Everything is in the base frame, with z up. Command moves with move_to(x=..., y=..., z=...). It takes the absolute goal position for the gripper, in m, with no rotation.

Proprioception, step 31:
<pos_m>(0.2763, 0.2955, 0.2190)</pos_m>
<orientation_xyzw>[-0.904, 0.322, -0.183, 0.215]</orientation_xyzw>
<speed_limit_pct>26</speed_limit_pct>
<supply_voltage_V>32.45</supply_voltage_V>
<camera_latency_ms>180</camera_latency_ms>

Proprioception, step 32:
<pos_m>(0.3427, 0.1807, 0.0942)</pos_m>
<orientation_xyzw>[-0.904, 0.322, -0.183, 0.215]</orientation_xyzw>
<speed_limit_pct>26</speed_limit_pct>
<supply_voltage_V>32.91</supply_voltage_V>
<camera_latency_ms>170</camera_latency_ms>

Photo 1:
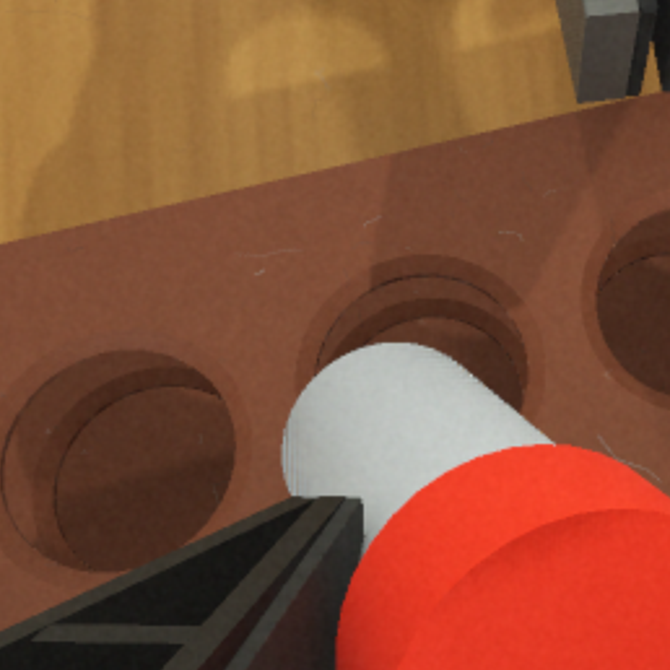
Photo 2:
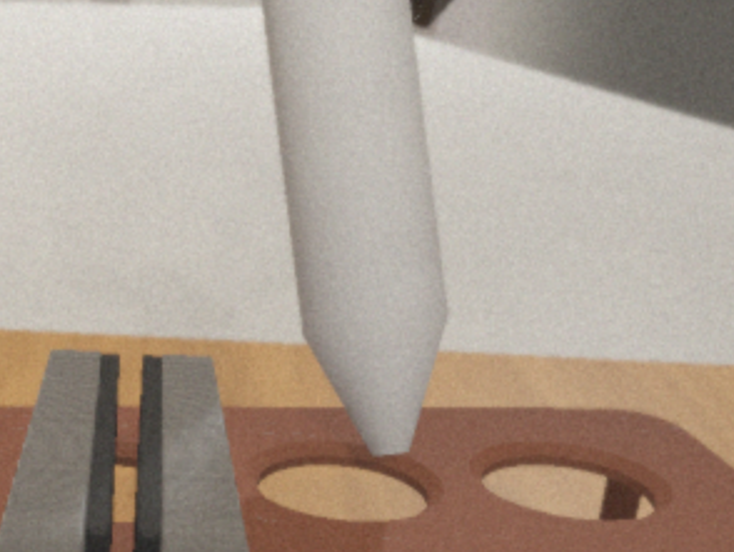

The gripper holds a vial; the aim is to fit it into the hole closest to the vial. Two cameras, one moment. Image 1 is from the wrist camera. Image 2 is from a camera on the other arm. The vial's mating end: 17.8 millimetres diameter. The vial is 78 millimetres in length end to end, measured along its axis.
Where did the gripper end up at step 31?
(0.2763, 0.2955, 0.2190)
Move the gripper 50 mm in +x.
move_to(x=0.3927, y=0.1807, z=0.0942)
